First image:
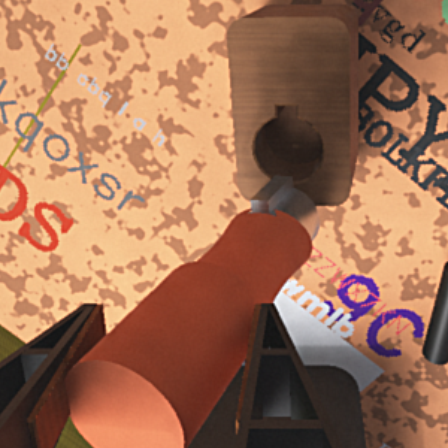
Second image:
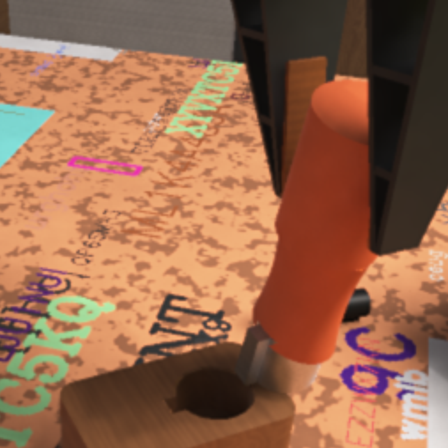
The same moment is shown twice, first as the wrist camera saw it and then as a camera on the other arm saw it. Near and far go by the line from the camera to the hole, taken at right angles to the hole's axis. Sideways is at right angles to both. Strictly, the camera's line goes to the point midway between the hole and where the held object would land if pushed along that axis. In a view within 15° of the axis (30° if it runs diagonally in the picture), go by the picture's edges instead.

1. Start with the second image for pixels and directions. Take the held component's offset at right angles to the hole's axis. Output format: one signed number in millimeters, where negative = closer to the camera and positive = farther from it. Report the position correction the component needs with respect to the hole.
-13.0
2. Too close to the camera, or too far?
Too far.
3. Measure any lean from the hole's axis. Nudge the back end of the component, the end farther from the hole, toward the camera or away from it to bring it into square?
Away from it
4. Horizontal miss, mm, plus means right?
18.6 mm
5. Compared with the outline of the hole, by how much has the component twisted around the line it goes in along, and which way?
Anticlockwise, 4°.
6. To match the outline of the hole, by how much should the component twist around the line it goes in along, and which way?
Clockwise, 4°.
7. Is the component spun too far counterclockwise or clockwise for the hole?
Counterclockwise
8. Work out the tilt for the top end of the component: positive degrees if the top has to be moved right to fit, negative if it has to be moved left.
-7°
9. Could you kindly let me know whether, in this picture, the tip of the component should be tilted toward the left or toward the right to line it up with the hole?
The tip should be tilted toward the right.
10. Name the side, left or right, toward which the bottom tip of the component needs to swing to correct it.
right
